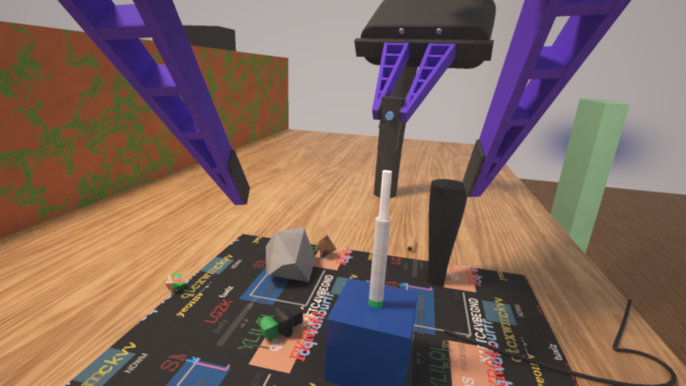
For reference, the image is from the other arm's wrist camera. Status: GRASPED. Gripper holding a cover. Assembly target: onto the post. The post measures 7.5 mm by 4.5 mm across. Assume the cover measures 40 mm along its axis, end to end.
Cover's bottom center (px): [387, 149]
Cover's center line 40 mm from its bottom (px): [392, 98]
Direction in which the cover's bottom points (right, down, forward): [-0.06, 0.94, 0.33]
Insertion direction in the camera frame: [-0.05, 0.95, 0.32]
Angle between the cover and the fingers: 58°
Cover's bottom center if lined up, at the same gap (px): [389, 152]
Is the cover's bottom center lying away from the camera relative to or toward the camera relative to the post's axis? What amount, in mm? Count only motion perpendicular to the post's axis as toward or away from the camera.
Can't tell exactly from this view: probably between 4.0 mm away and 17.0 mm away. A closer look or another angle would help.
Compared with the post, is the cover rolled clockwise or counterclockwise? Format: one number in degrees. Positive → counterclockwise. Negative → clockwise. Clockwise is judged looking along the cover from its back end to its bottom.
0
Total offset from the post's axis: 12.2 mm
